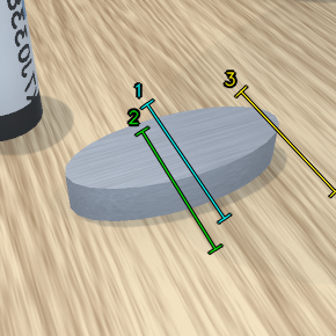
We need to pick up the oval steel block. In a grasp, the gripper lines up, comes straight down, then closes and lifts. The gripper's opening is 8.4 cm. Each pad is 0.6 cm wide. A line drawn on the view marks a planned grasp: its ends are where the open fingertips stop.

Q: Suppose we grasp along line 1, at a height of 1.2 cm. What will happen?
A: It's held firmly, and lifts cleanly.
